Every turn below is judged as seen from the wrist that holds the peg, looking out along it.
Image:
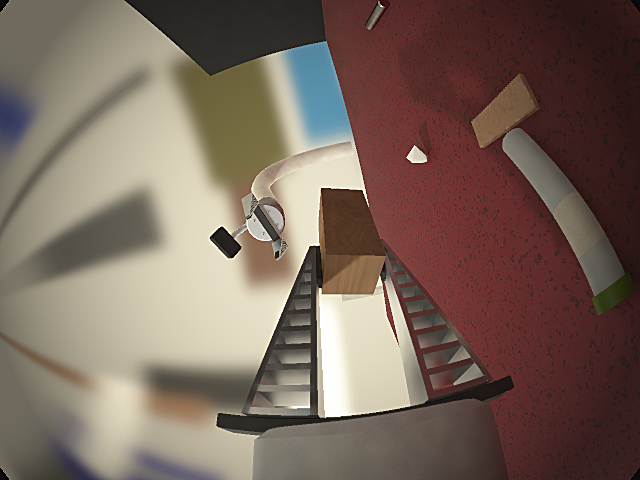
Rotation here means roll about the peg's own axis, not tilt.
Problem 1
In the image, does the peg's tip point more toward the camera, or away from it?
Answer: away
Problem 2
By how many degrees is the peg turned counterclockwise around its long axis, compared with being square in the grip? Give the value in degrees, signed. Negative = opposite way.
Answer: -10
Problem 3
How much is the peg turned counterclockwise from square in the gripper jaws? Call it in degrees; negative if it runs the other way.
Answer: -10
